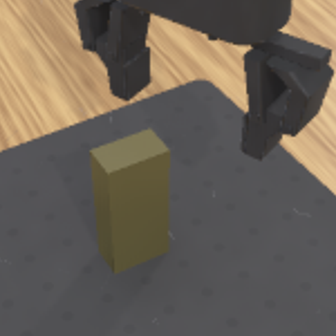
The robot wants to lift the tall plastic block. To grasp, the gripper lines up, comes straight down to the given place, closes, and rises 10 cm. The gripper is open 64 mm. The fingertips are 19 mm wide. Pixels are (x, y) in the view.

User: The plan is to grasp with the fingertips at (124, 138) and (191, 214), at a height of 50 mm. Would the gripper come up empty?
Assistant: No.
